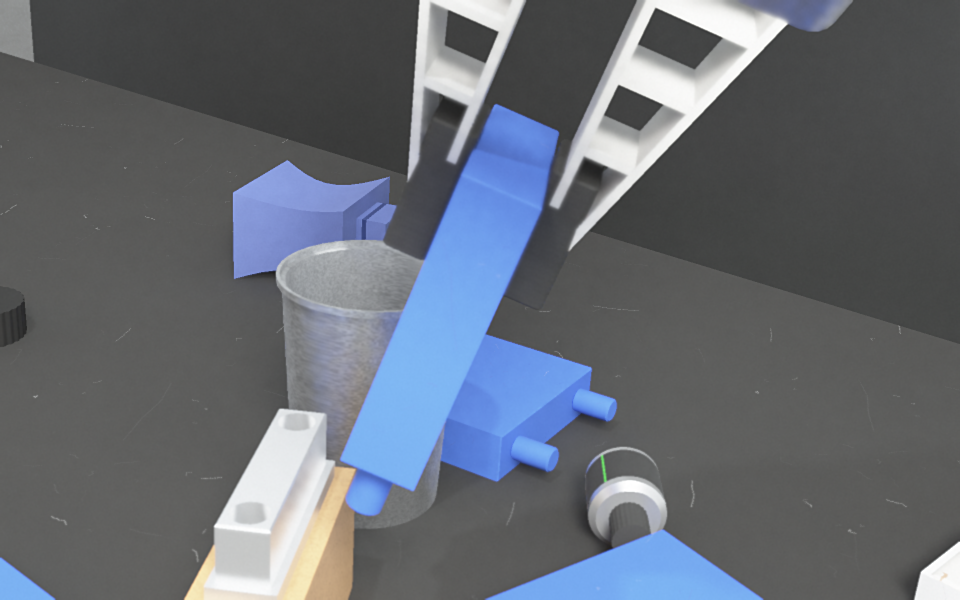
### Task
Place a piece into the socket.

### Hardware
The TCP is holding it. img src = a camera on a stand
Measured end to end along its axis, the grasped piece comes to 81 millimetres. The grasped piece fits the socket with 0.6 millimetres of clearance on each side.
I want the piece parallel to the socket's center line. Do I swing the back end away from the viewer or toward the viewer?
Away

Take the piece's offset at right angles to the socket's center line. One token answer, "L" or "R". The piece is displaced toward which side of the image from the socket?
R

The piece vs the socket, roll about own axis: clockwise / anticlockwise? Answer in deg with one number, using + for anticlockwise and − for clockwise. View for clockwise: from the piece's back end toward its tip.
0

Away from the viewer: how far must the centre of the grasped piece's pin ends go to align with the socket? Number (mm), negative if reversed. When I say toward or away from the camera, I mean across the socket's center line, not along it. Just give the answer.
3.9

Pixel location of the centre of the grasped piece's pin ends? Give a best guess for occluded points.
(380, 459)

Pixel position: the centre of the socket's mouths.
(275, 464)

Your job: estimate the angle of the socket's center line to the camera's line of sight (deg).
59

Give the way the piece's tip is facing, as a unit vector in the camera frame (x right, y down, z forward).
[-0.38, 0.85, 0.36]

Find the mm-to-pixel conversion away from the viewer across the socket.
2.2

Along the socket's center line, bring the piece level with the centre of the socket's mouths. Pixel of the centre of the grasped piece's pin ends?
(379, 473)

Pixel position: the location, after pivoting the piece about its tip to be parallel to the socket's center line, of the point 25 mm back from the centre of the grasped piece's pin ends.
(384, 363)
